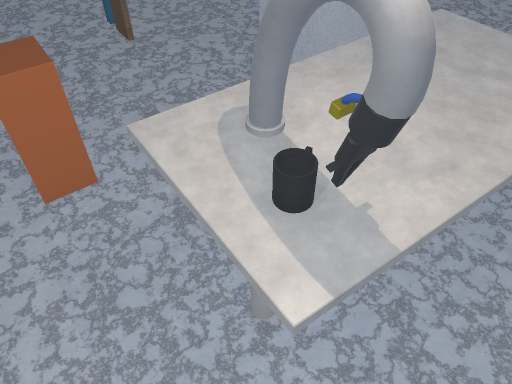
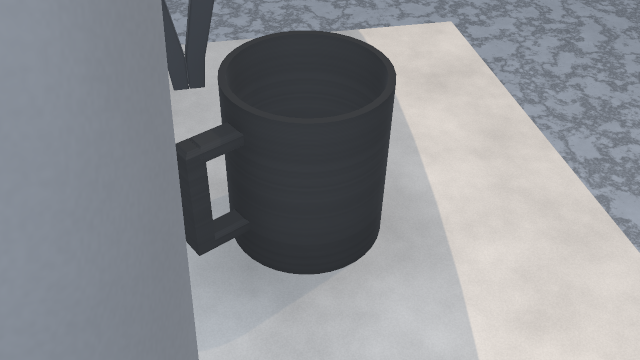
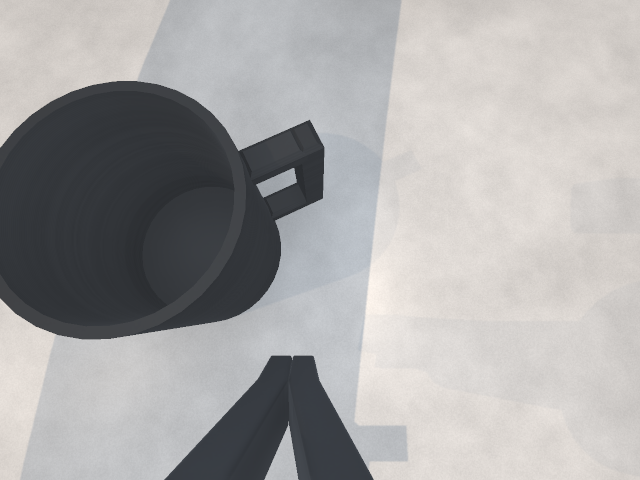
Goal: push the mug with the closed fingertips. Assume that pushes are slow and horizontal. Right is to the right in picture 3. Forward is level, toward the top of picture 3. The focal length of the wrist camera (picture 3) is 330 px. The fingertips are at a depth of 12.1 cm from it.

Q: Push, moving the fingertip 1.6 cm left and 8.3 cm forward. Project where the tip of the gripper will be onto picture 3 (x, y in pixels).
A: (257, 164)

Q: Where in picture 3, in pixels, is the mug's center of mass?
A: (195, 230)

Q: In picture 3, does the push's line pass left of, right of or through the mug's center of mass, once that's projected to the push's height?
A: Right of it

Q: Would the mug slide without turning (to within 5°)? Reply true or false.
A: false
